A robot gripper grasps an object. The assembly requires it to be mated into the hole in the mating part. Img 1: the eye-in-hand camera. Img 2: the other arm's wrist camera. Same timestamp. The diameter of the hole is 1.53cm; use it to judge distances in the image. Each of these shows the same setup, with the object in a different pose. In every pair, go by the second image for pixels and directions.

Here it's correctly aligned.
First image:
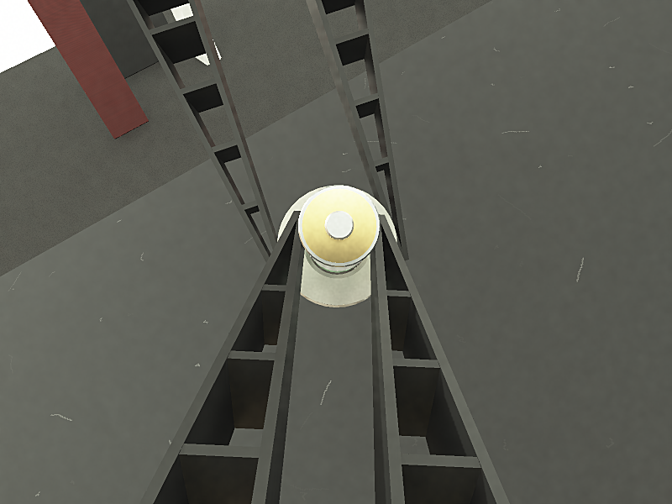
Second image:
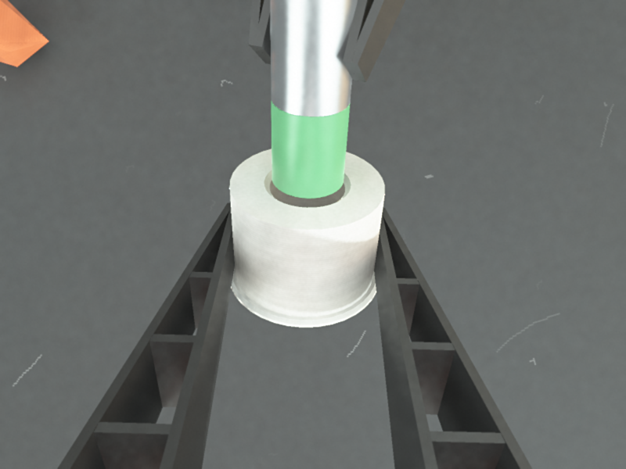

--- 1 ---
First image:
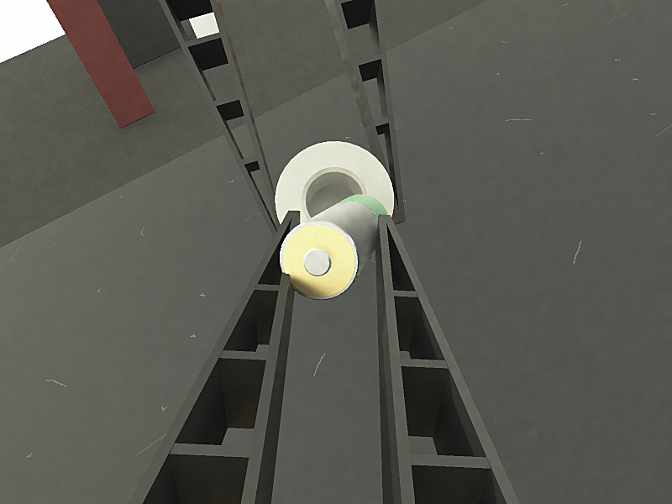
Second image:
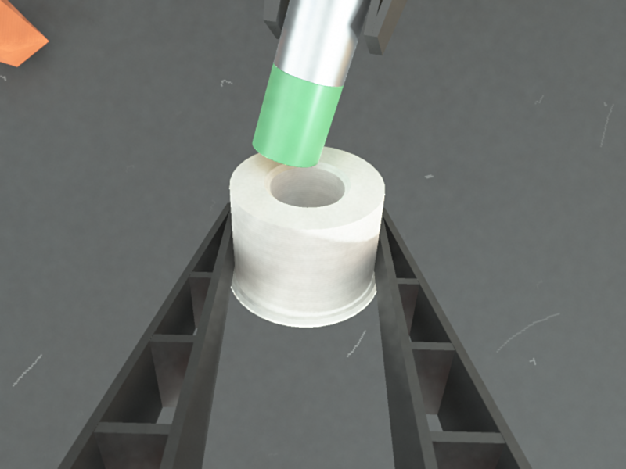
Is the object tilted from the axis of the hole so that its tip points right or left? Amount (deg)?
15° left
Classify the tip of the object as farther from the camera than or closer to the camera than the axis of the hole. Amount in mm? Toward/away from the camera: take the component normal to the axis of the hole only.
7.7 mm farther
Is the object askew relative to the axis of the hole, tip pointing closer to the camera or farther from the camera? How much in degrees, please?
10° closer

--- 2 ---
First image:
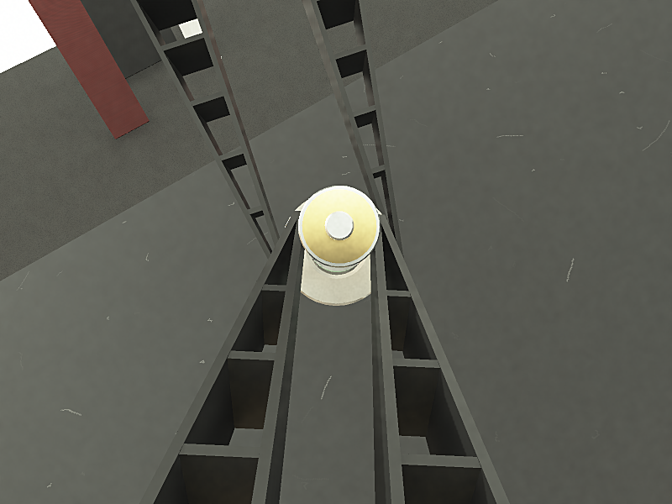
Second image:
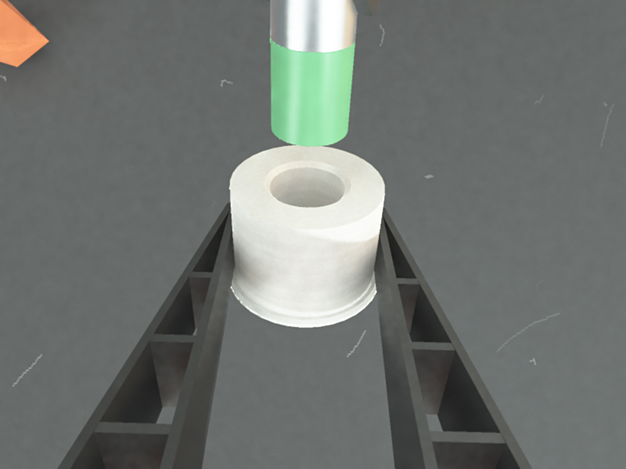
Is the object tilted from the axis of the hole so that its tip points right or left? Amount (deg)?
0°
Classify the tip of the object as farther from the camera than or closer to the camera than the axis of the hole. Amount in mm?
0.0 mm
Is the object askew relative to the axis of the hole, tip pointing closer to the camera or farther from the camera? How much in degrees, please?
0°

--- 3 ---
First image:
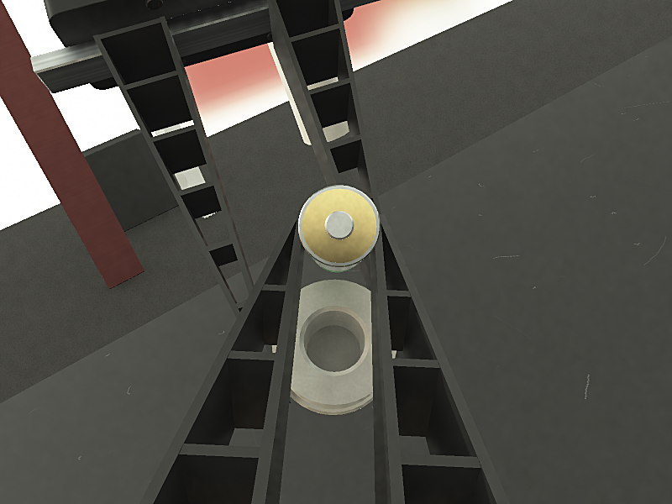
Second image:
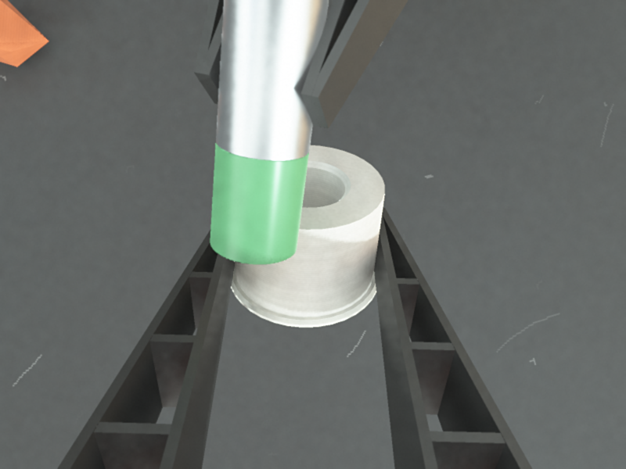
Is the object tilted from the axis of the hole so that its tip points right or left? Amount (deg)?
6° left
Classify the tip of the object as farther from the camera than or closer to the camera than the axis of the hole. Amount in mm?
22.2 mm closer
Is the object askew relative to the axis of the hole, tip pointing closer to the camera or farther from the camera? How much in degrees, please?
13° closer

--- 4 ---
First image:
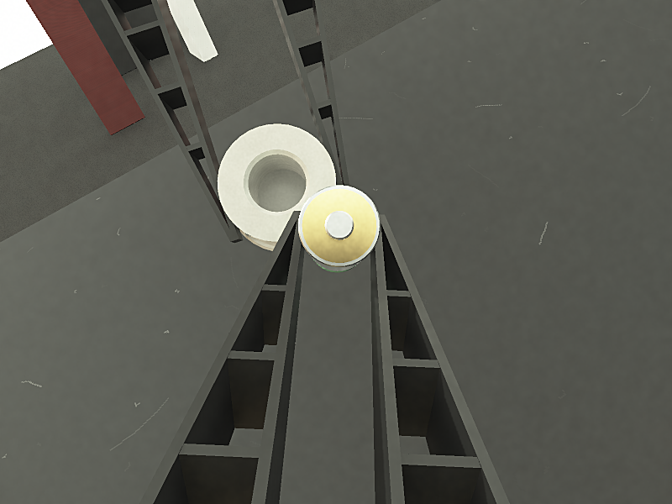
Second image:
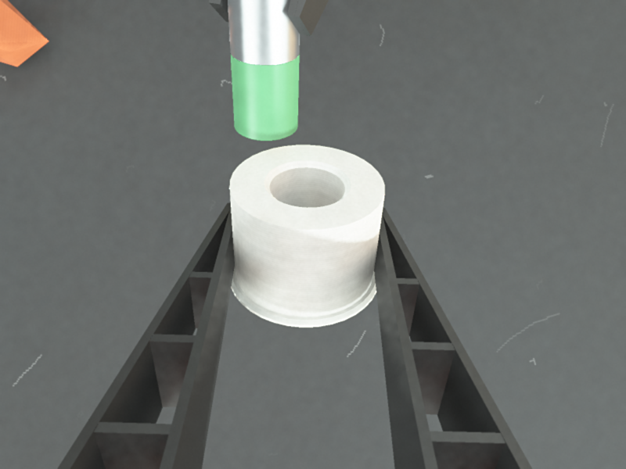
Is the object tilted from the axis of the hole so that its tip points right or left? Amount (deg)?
0°
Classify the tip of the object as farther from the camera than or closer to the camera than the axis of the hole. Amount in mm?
20.9 mm farther
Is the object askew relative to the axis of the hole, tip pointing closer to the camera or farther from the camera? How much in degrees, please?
0°
